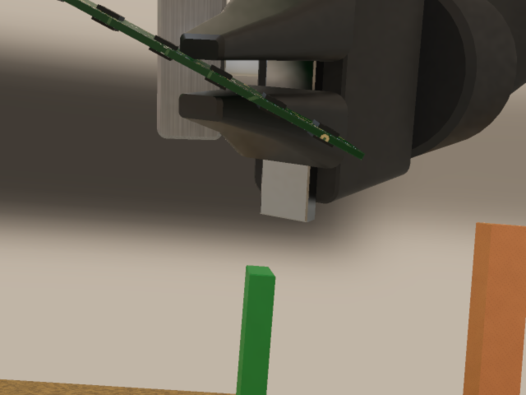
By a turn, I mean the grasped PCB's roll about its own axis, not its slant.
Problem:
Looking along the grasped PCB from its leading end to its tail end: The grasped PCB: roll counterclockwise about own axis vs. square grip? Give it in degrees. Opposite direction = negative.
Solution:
-26

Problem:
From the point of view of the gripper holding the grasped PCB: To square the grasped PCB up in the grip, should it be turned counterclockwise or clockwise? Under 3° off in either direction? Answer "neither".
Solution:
Clockwise

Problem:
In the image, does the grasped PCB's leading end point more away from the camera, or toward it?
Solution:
Toward
